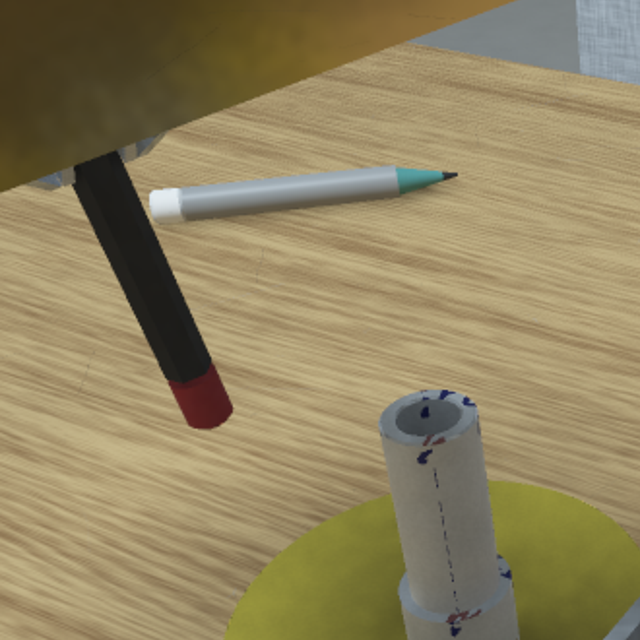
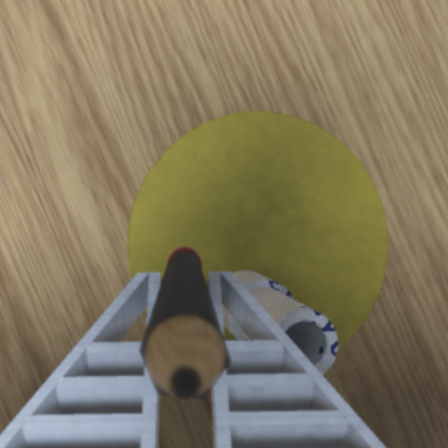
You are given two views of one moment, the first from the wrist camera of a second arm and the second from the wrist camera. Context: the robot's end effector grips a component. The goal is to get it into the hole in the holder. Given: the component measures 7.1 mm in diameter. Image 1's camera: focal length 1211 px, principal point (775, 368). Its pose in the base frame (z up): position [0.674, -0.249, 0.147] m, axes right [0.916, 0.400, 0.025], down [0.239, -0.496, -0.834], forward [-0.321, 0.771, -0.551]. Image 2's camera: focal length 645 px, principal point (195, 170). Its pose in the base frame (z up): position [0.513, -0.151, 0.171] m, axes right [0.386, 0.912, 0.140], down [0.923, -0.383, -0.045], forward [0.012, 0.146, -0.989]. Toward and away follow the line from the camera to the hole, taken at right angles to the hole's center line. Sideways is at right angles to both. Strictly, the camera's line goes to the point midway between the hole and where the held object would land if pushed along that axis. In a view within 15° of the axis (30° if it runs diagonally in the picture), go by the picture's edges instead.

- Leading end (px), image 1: (212, 419)
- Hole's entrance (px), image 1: (428, 415)
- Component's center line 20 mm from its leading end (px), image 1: (164, 316)
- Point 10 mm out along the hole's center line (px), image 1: (419, 364)
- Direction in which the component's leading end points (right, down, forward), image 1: [0.08, 0.79, 0.61]
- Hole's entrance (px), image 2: (304, 345)
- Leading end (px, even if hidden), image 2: (184, 262)
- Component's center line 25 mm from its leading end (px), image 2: (184, 274)
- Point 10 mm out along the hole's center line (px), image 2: (319, 355)
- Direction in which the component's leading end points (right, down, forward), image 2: [-0.02, 0.06, 1.00]
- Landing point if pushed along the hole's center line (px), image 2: (183, 261)
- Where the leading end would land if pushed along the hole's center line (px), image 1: (215, 429)
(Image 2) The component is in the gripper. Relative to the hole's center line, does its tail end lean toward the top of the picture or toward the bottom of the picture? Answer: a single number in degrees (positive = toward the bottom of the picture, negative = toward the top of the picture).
-1
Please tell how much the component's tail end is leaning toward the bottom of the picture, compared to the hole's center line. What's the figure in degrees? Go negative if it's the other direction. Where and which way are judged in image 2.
-1
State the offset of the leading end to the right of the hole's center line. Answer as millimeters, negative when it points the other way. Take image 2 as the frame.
-27.2
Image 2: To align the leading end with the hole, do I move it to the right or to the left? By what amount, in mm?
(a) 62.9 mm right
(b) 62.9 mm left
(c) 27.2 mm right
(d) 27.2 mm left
c
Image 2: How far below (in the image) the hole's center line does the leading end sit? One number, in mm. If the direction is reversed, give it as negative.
-18.7
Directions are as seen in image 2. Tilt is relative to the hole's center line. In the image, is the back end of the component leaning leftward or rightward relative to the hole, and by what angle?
Leftward, 7°
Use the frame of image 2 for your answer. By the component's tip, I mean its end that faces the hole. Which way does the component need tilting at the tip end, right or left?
Left
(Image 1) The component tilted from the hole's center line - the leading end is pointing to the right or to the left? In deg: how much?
Right, 7 degrees
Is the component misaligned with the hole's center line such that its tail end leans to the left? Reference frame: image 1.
Yes
